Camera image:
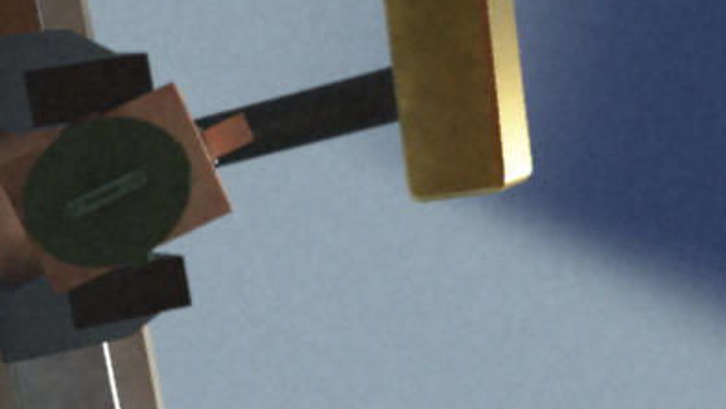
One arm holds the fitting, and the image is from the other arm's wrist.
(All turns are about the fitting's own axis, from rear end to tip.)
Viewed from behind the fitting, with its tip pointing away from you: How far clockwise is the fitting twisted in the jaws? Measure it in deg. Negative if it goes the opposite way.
15
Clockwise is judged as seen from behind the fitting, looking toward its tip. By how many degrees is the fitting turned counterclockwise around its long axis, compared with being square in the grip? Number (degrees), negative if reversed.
-15
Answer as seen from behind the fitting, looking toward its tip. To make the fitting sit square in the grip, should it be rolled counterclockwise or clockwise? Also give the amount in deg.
15° counterclockwise
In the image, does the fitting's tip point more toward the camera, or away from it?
Toward
